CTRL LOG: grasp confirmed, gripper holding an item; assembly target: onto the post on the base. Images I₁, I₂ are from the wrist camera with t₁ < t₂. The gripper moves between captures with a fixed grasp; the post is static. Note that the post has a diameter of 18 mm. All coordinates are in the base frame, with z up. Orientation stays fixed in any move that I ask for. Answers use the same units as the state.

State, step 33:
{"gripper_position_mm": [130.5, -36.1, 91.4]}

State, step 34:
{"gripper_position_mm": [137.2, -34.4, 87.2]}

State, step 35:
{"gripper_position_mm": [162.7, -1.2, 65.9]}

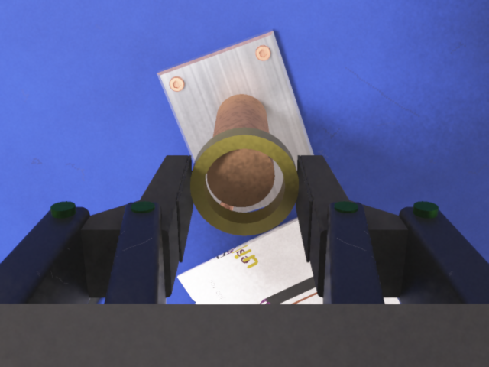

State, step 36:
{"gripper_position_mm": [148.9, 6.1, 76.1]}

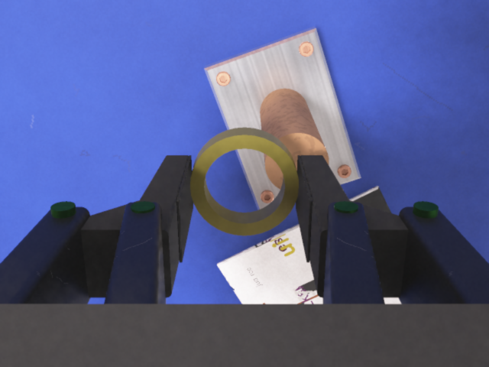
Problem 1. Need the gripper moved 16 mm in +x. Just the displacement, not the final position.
[16.0, 0.0, 0.0]
